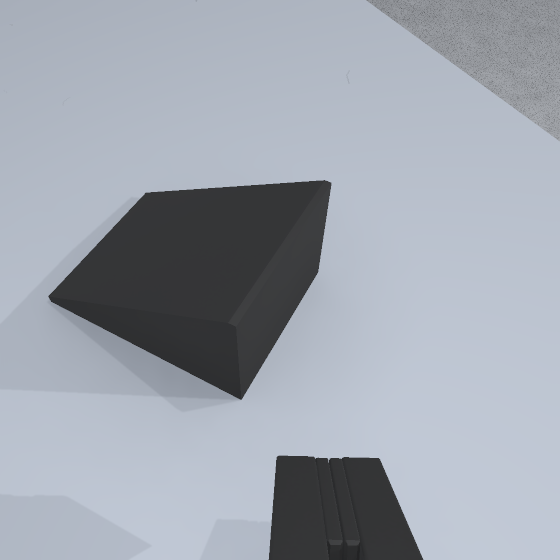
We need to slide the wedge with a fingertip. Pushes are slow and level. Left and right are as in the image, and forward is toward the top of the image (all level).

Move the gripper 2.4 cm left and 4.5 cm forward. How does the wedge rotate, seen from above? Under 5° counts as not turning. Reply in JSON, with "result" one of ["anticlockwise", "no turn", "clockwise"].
{"result": "clockwise"}
